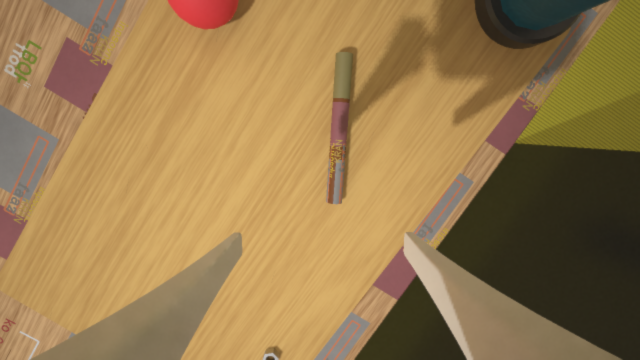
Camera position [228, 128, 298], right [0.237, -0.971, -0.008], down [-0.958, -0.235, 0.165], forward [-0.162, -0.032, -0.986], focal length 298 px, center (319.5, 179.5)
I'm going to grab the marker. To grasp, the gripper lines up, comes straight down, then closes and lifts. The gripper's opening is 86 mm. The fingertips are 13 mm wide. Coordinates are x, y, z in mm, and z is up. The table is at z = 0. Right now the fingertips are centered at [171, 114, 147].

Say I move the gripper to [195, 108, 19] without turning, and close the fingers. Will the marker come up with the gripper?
No
